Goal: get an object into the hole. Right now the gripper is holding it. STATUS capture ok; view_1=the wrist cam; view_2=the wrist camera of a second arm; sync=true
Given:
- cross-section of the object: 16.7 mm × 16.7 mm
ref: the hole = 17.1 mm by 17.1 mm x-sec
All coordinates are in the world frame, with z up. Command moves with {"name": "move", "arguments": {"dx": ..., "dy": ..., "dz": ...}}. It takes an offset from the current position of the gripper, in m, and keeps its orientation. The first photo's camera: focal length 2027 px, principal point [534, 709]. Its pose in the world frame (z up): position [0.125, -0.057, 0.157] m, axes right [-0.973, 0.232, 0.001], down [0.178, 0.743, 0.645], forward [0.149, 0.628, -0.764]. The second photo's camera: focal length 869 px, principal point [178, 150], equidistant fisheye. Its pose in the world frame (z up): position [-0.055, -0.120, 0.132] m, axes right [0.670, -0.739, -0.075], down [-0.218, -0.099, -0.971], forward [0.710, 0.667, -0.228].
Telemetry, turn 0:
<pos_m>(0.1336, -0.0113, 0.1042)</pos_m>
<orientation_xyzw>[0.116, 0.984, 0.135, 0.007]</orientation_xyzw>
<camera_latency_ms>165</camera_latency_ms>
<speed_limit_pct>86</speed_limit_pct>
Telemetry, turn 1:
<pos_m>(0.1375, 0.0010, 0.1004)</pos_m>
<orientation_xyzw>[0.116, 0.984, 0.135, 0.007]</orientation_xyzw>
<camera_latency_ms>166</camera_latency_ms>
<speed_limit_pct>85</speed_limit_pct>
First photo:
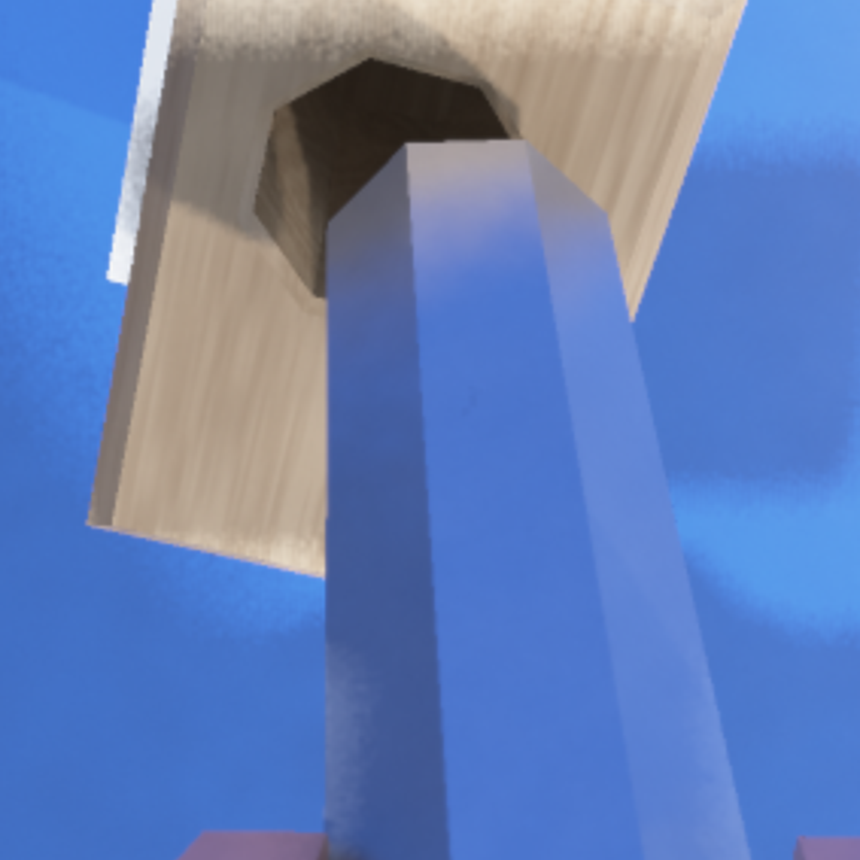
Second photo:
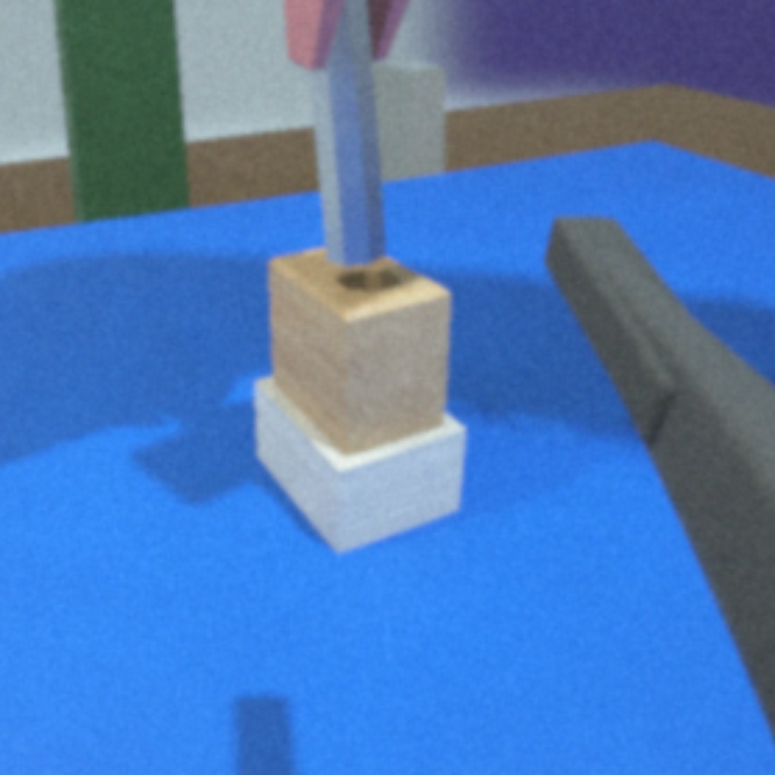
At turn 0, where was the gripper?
(0.1336, -0.0113, 0.1042)

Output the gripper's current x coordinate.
0.1375

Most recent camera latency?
166 ms
